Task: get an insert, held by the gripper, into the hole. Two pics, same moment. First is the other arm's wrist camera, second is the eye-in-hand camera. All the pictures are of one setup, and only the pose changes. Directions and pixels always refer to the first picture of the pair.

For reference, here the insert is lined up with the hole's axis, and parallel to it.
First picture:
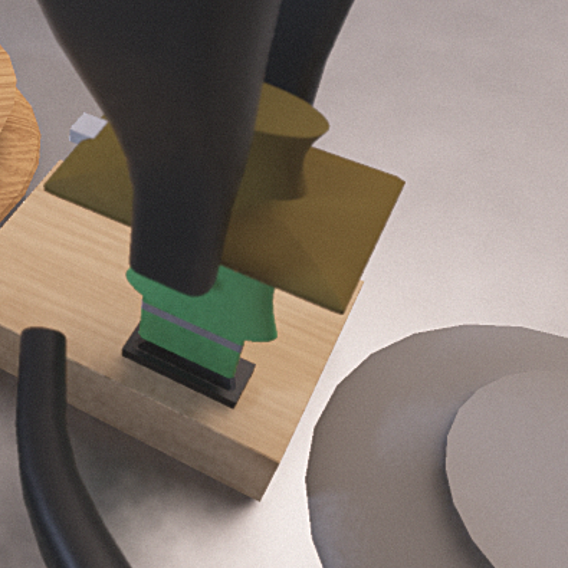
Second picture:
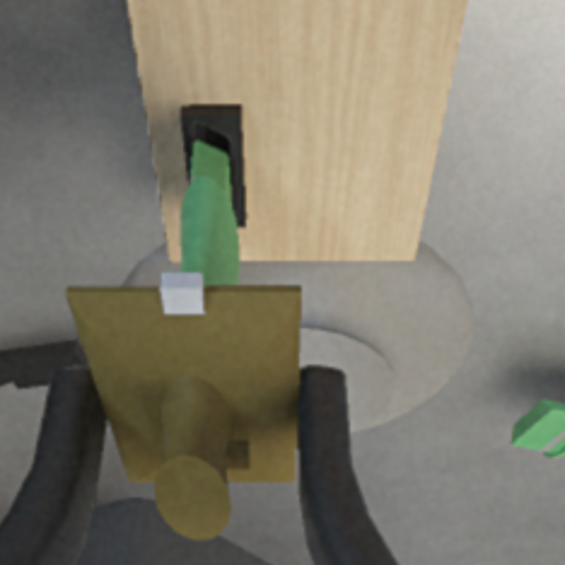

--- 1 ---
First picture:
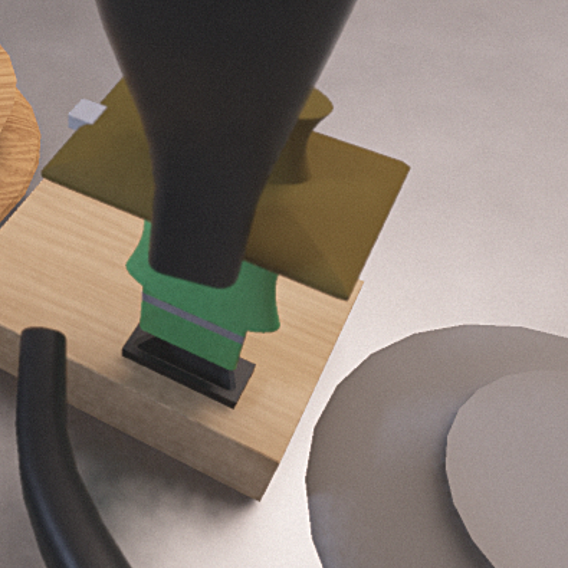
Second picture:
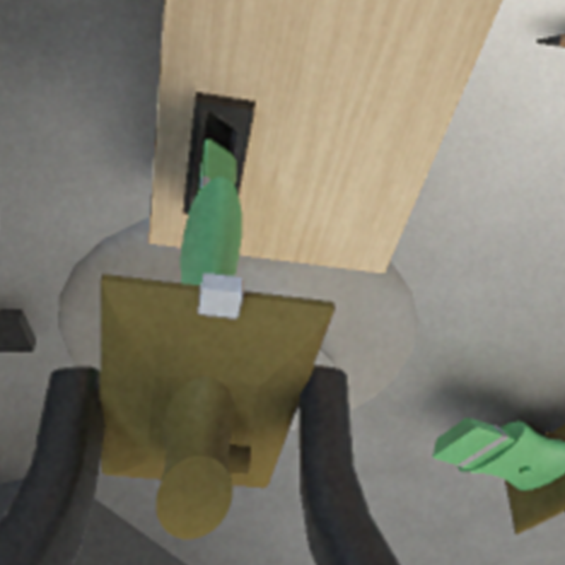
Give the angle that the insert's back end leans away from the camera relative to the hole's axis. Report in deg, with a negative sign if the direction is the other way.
0

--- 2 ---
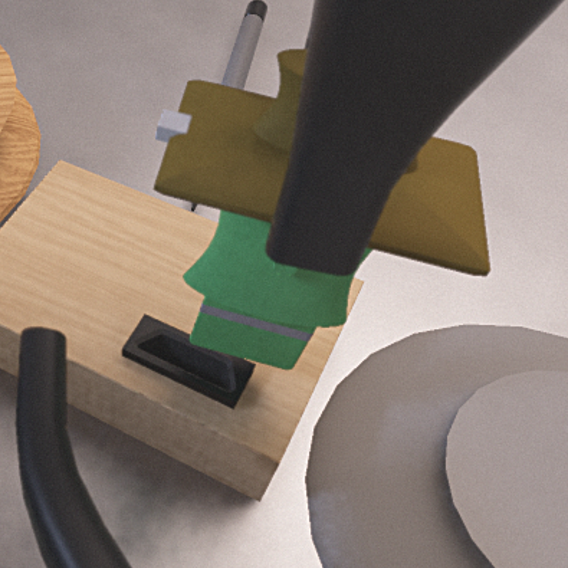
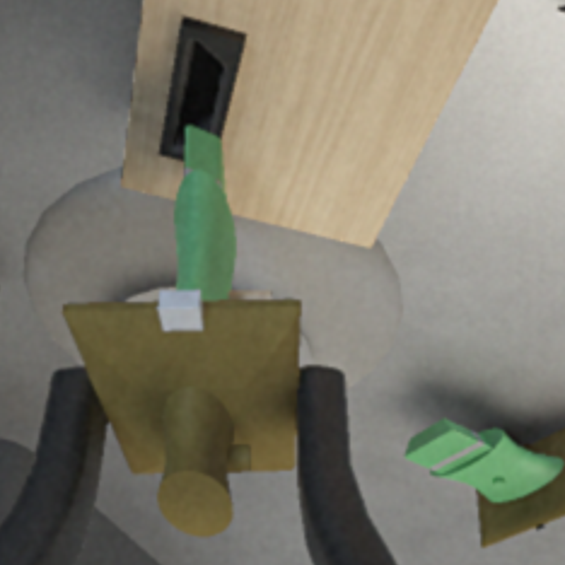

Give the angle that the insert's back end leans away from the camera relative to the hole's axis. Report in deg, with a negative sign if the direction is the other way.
5
